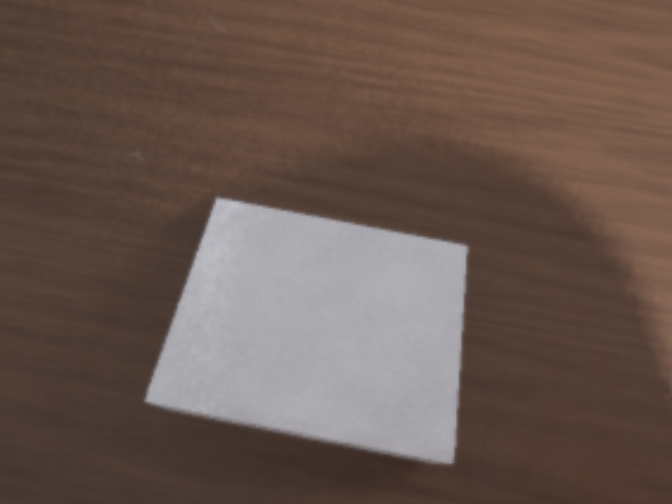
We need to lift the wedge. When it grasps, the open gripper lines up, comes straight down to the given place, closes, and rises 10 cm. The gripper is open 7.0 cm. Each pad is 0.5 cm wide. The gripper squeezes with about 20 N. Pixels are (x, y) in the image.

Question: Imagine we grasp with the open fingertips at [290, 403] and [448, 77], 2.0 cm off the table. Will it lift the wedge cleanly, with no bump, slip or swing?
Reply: No.
